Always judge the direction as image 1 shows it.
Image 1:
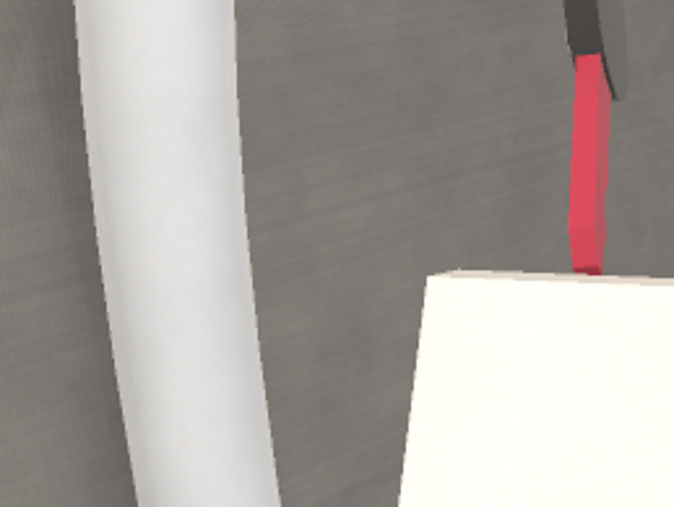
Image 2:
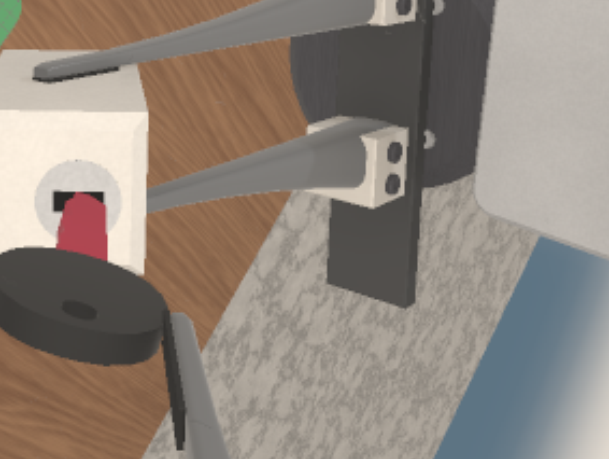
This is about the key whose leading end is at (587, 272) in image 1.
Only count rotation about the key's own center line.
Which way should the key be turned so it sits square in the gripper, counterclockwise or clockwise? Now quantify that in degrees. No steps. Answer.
14° clockwise
